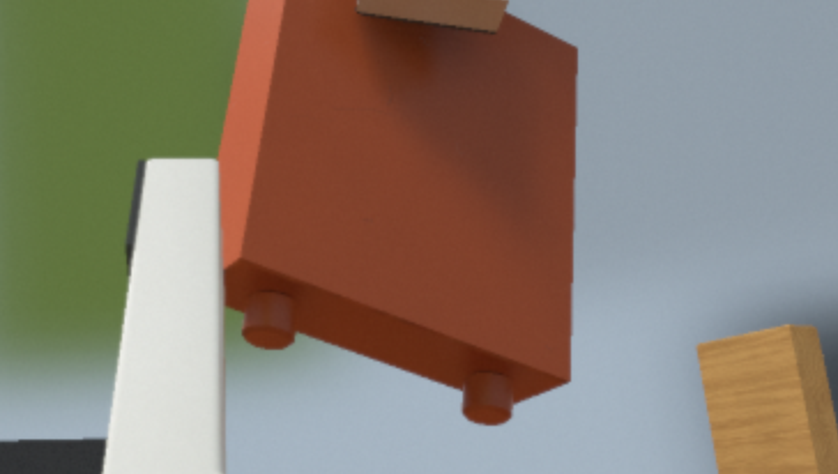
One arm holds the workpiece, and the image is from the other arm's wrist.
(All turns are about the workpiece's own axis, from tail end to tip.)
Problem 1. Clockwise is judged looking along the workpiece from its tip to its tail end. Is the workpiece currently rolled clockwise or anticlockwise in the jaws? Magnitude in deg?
24.2° clockwise

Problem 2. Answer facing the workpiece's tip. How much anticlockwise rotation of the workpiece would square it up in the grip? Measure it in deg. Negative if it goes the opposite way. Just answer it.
24.2

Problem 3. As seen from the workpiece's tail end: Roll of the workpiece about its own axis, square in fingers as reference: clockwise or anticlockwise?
anticlockwise

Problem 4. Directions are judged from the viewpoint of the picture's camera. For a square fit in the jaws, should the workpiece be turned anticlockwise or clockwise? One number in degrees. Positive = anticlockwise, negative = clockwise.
24.2
